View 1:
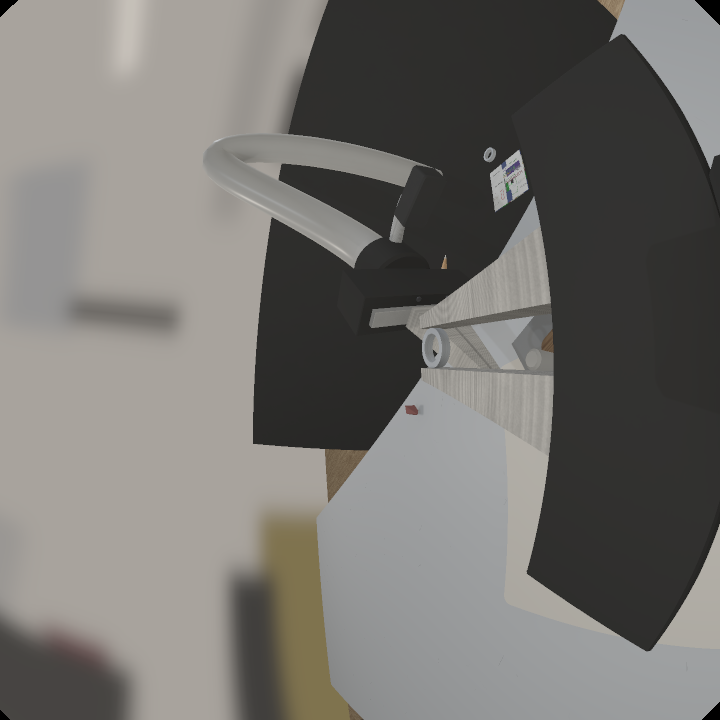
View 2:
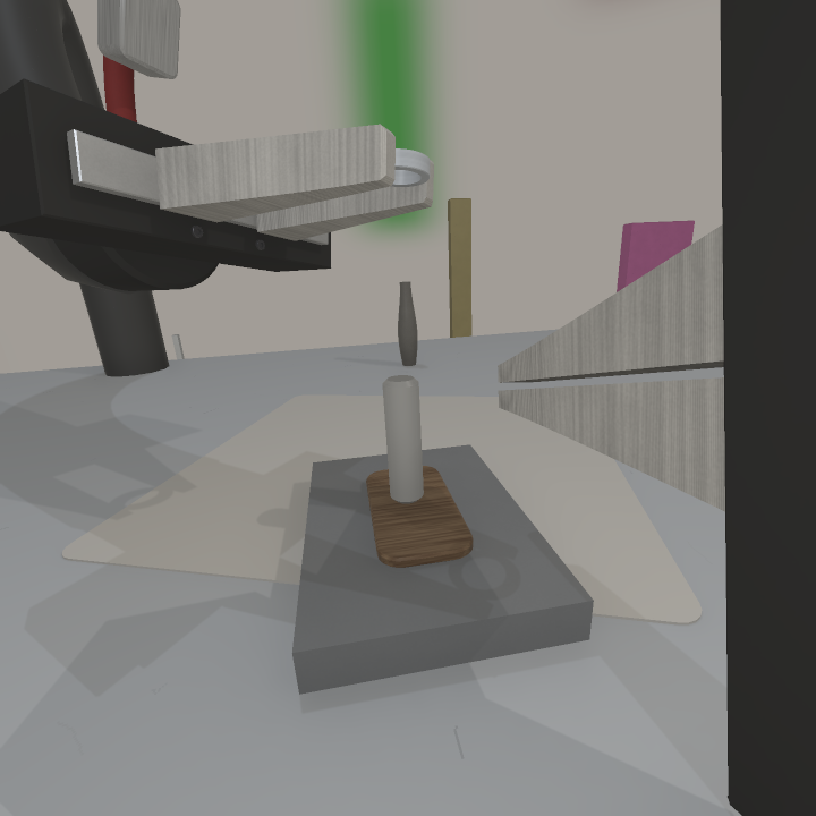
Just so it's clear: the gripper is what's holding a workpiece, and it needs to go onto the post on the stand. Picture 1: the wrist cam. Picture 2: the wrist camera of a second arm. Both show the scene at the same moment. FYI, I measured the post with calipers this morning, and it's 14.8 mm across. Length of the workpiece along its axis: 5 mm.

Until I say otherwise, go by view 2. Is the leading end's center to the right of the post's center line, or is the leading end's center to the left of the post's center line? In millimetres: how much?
3.6 mm right
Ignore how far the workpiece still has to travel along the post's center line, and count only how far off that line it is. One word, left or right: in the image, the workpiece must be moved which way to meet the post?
left
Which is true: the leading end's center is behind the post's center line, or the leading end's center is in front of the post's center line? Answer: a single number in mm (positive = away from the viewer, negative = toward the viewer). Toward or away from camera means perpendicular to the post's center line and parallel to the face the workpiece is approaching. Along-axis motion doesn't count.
0.7
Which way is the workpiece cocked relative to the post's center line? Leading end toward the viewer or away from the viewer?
toward
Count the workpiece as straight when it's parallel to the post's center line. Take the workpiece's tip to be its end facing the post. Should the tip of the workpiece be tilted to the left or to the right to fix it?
The tip should be tilted to the right.
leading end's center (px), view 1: (439, 347)
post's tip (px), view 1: (531, 359)
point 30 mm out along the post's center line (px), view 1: (499, 353)
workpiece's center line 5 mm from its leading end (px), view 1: (431, 348)
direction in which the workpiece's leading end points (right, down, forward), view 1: [0.96, -0.03, 0.28]
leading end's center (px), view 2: (399, 177)
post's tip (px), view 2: (400, 378)
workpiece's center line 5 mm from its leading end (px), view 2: (399, 162)
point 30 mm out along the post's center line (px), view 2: (395, 302)
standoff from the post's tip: 72.5 mm
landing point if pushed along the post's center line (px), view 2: (409, 377)
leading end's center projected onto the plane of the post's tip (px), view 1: (528, 362)
